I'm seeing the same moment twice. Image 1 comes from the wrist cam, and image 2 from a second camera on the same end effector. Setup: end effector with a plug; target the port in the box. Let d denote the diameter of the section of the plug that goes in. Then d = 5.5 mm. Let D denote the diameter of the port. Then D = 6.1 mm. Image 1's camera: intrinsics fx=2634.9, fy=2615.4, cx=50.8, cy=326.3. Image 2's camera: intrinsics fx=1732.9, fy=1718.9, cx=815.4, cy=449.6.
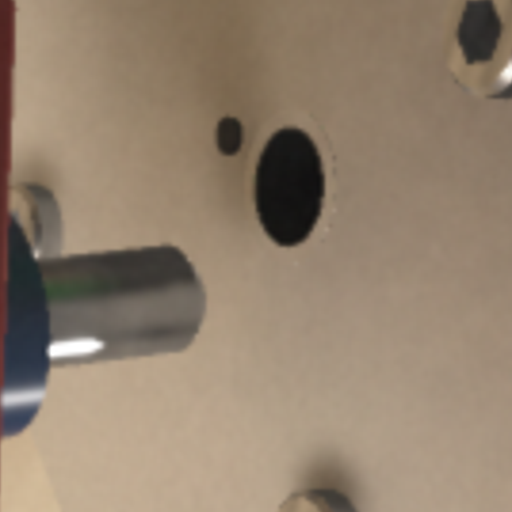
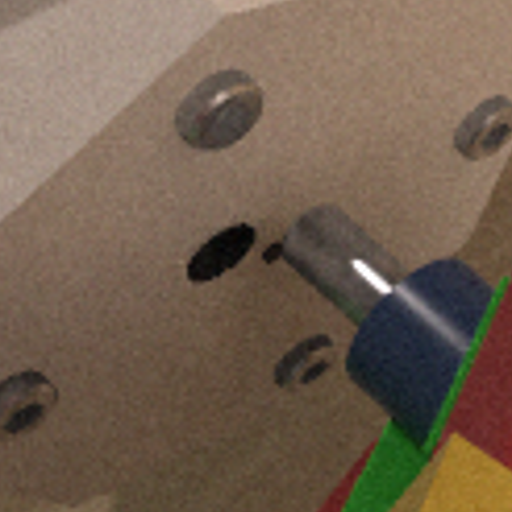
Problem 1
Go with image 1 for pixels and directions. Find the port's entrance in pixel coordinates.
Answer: (289, 186)

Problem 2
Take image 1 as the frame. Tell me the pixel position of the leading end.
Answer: (185, 297)

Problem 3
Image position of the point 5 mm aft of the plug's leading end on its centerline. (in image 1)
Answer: (100, 307)

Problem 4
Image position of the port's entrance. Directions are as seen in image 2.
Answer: (221, 253)

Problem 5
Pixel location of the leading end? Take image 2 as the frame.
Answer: (304, 227)

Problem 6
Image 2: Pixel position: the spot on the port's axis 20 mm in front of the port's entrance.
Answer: (396, 443)

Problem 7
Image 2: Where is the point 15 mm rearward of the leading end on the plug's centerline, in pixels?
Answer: (448, 356)

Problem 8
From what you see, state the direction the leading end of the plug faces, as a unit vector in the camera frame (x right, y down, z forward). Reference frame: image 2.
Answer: [-0.74, -0.64, 0.20]

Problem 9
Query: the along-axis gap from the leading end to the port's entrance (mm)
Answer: 4.1 mm

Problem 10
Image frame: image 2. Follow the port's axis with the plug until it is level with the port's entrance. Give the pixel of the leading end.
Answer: (268, 189)

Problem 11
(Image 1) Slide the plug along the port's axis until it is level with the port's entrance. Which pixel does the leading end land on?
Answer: (253, 297)

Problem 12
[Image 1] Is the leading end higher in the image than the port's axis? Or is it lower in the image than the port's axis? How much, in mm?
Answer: lower, 5.6 mm

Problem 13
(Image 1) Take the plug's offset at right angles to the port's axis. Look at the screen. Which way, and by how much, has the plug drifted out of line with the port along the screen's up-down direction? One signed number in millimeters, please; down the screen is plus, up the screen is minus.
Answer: +5.6 mm

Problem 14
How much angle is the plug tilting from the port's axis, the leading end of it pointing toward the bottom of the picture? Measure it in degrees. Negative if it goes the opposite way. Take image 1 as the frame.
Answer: -6

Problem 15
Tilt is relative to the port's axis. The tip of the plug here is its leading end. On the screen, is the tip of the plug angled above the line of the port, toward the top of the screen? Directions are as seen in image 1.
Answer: Yes

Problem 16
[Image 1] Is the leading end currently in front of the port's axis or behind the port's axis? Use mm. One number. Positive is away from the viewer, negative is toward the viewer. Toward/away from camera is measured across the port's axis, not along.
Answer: 3.1

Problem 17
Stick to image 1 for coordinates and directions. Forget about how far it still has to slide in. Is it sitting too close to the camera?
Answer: No

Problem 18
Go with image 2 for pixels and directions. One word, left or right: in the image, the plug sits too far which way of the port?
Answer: right

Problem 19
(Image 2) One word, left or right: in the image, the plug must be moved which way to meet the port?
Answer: left
